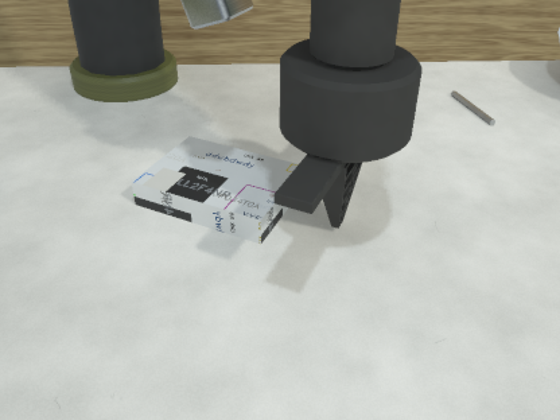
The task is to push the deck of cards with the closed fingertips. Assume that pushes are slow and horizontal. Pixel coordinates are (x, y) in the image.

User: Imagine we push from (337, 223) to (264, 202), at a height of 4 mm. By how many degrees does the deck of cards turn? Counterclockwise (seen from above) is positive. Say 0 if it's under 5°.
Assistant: 0

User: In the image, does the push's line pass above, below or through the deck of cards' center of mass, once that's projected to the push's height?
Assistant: Through it

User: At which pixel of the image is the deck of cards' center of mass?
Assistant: (221, 184)

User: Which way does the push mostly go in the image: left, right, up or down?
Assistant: left
